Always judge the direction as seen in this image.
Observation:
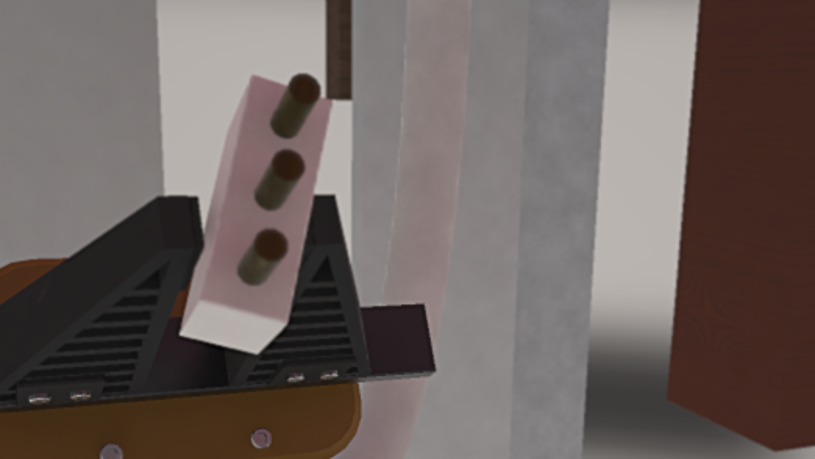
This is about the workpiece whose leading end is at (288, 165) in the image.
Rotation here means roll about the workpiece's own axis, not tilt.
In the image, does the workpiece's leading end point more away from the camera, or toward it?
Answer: Toward
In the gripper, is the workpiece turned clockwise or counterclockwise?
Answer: Clockwise
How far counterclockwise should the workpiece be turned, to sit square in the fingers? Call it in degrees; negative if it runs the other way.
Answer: 18
